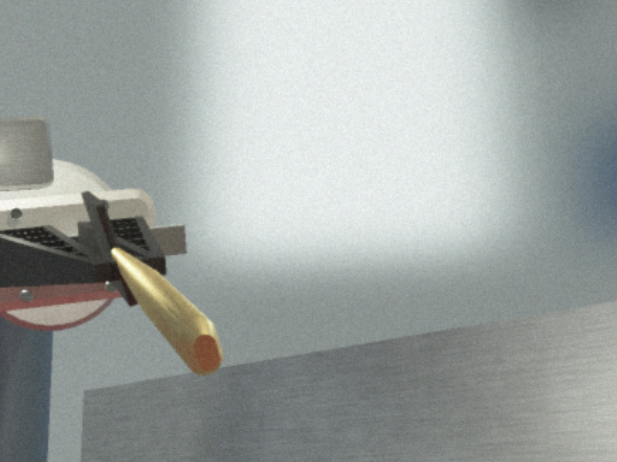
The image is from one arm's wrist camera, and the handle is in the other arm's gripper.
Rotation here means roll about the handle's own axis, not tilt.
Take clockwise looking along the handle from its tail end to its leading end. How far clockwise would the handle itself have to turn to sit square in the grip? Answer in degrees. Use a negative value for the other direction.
-14.2
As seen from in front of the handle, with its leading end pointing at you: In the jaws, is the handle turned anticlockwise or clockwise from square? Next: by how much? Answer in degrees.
14.2 degrees anticlockwise
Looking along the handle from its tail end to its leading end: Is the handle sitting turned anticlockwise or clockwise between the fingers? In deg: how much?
14.2 degrees clockwise
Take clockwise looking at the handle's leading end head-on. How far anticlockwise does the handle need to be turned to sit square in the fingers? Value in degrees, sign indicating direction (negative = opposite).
-14.2
